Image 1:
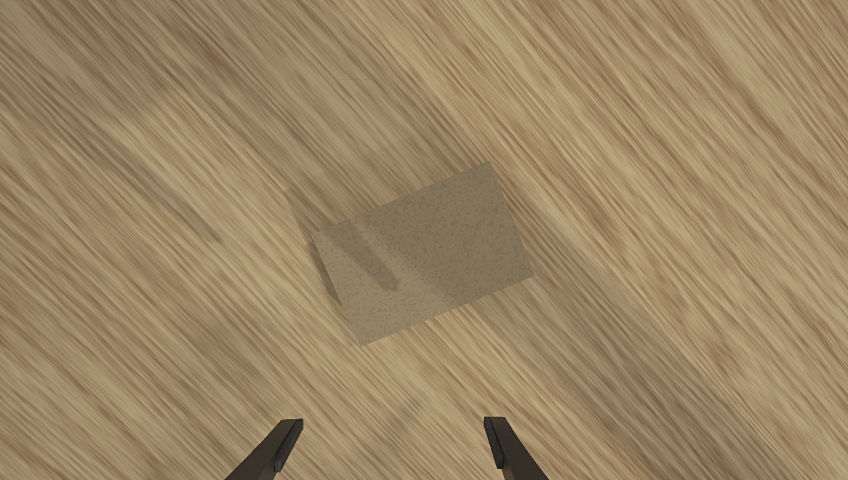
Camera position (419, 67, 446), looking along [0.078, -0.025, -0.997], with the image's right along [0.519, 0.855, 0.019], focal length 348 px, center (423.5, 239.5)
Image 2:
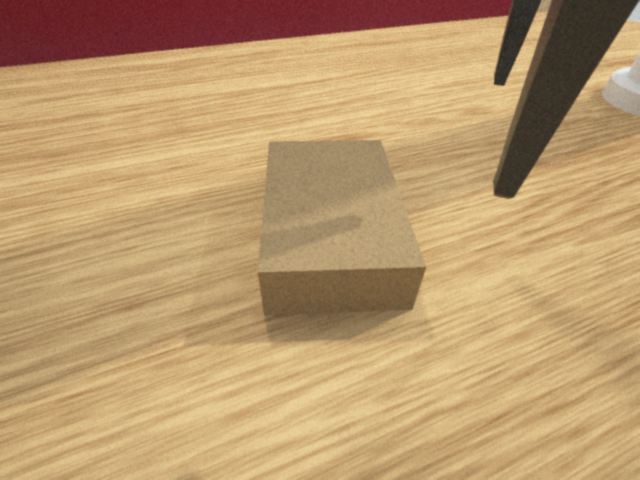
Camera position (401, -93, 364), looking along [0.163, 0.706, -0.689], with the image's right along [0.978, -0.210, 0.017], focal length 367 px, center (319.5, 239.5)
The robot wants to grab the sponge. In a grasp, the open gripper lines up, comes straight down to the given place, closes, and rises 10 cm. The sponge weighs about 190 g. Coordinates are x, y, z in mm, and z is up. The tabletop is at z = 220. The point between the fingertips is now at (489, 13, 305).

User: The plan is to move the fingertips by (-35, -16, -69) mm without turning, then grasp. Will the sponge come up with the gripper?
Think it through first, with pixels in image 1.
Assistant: Open fingertips: (286, 321) and (411, 320)
Their height above the table: 17 mm
Way in: a finger hits the sponge at (411, 325).
Answer: No
